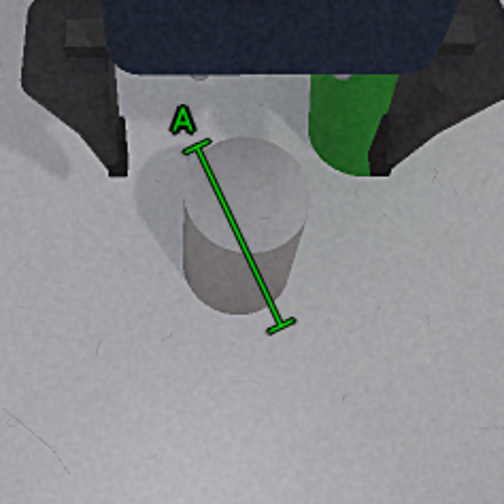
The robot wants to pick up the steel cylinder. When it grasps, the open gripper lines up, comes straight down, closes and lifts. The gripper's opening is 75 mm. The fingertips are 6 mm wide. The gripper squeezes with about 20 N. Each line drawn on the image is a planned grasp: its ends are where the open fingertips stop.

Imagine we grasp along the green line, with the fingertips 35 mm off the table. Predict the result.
It's held firmly, and lifts cleanly.
